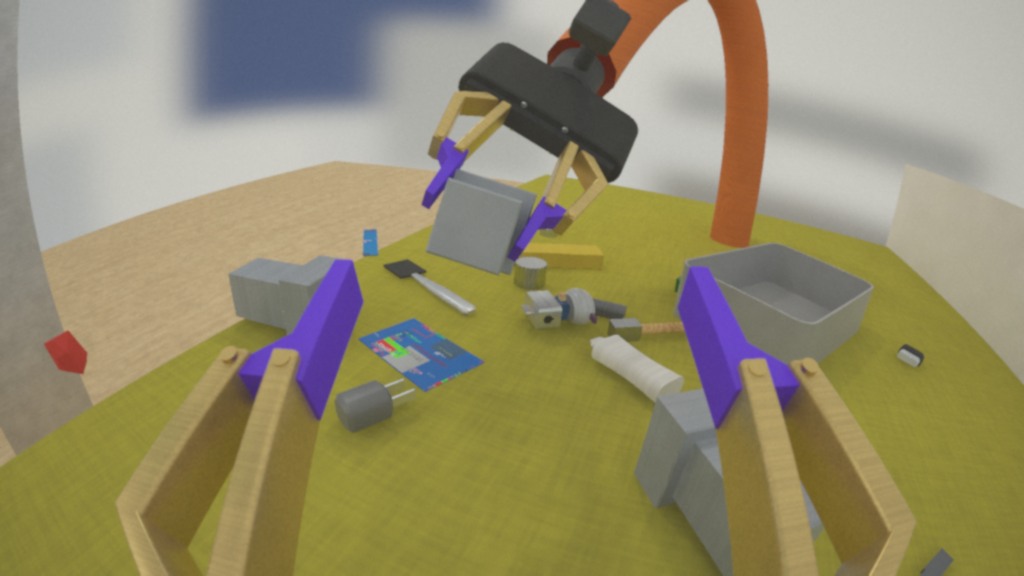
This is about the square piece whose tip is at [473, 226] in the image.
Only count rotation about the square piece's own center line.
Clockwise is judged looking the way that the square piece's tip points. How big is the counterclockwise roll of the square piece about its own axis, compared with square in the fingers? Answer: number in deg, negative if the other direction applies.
-13
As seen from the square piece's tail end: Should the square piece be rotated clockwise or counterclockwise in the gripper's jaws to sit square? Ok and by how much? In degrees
13° counterclockwise
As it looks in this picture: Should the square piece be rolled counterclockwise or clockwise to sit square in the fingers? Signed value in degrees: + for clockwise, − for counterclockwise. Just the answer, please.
13
